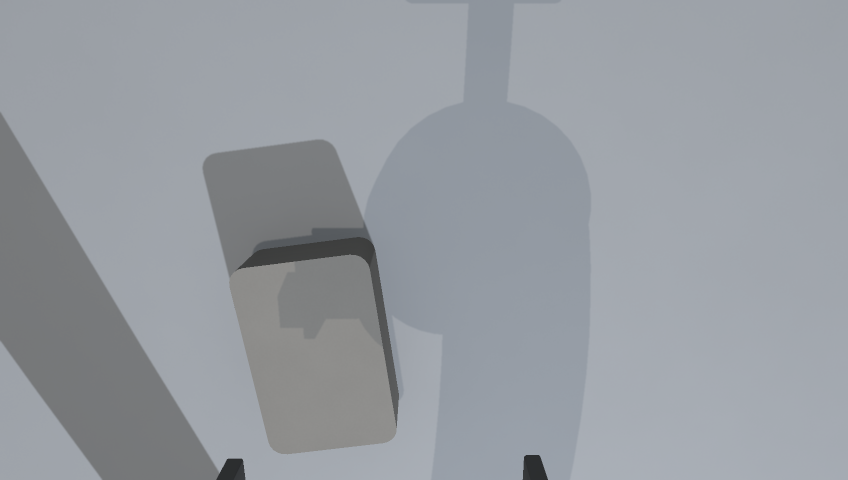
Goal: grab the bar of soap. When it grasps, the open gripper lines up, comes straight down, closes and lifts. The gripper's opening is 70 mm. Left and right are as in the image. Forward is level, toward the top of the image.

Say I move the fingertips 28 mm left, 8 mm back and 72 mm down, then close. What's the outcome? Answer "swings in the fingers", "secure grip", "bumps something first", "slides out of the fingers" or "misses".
secure grip
